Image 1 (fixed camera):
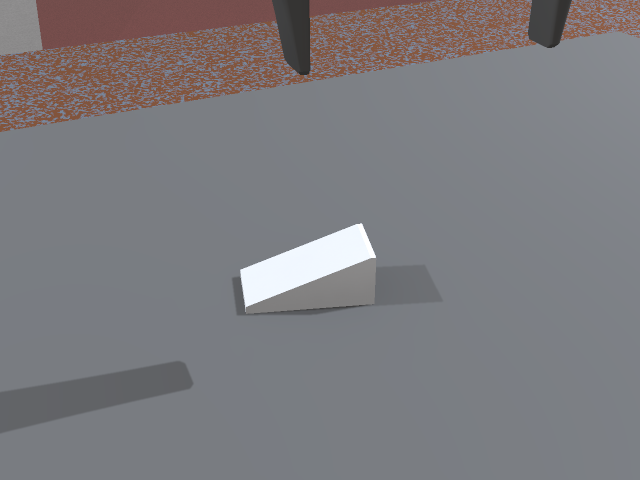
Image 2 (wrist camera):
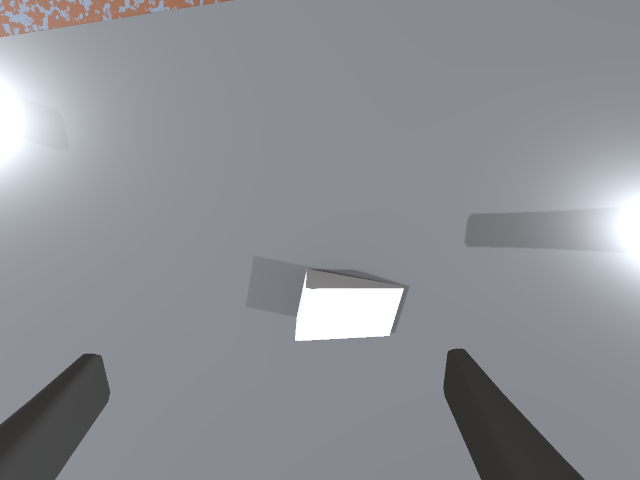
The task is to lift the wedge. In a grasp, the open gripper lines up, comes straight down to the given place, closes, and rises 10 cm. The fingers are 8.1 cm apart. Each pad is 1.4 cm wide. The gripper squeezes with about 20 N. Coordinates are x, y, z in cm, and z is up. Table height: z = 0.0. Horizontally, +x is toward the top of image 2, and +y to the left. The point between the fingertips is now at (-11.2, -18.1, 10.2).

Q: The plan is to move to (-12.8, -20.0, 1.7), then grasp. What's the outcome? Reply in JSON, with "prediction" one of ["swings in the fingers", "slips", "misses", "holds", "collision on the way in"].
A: {"prediction": "slips"}

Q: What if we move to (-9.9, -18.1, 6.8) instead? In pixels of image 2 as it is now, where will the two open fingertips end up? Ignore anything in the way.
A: (151, 266) and (416, 263)

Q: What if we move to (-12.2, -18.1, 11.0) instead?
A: (96, 436) and (451, 430)
